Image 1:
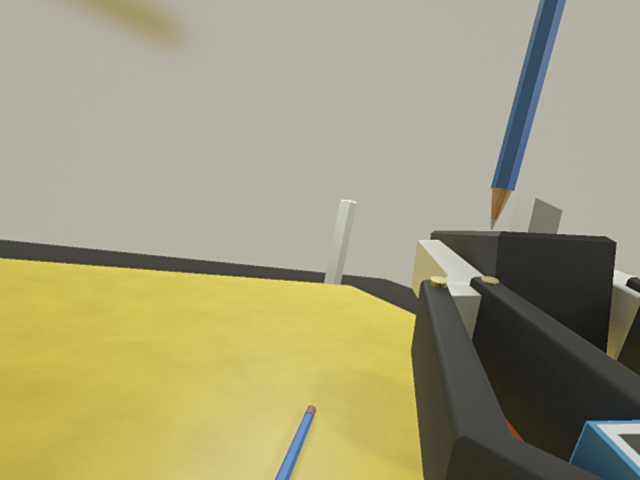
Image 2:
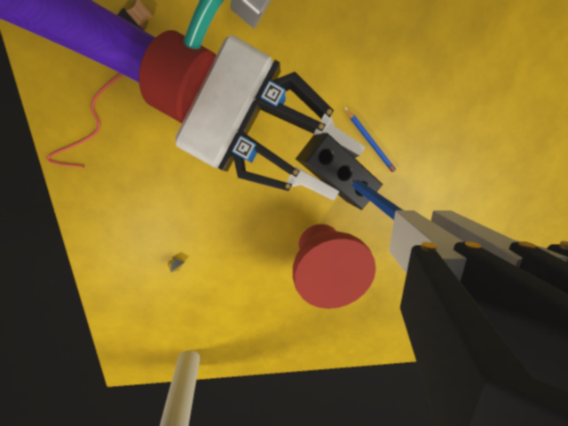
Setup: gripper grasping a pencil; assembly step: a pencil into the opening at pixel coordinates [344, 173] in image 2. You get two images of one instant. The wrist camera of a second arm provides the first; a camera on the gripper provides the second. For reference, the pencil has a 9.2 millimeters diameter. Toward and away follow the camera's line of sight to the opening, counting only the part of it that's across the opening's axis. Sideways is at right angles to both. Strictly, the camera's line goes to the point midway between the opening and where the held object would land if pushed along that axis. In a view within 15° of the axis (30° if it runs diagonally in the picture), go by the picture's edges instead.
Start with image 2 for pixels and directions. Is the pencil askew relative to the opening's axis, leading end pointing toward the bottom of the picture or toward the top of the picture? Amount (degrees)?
up, 6°
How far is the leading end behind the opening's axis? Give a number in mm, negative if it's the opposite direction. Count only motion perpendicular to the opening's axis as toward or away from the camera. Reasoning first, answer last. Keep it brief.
Image 2: leading end at (350, 179), opening at (344, 173)
Image 1: leading end at (491, 229), opening at (498, 232)
Let g be the gap along the axis, d the offset away from image 2's camera, and s the offset downward in image 2
s ≈ 4.1 mm
In image 2 it looks 7.4 mm out along the axis: 0.43 g + 0.9 d - 0.02 s = 7.4
In image 1 it looks 1.2 mm out along the axis: 1.0 g - 0.01 d - 0.01 s = 1.2
Solving: g = 1.3 mm, d = 7.7 mm
=> 7.7
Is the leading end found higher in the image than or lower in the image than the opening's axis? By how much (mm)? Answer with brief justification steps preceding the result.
Leading end at (350, 179), opening at (344, 173)
Gap along the axis ≈ 1.3 mm
Pushed straight in, it lands at (350, 179)
Its miss has a component of 4.5 px toward the bottom of the picture
Scale that way ≈ 1.09 px/mm
Offset = 4.5 / 1.09 = 4.1 mm
=> lower, 4.1 mm
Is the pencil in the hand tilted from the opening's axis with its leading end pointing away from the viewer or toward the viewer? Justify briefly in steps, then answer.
If it were straight, the pencil would be seen about 27° from end-on
It's seen about 21° from end-on
Its tail end leans 27 - 21 = 6° toward the viewer, so its leading end points away from the viewer
=> away
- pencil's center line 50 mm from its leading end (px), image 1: (522, 114)
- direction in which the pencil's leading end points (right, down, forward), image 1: [-0.19, 0.97, 0.13]
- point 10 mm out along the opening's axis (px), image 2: (349, 174)
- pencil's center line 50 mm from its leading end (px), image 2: (369, 194)
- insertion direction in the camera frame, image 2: [-0.20, -0.27, 0.94]
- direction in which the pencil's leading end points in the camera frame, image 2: [-0.05, -0.33, 0.94]
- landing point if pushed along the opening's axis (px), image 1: (491, 232)
